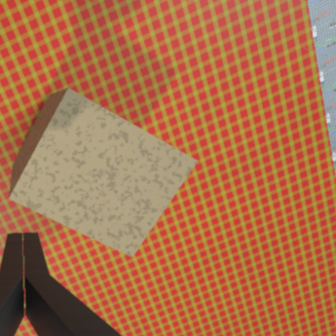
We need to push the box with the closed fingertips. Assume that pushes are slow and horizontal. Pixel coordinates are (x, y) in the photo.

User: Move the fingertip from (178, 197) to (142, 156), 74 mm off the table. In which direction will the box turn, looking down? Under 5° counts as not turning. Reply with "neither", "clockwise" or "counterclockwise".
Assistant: counterclockwise
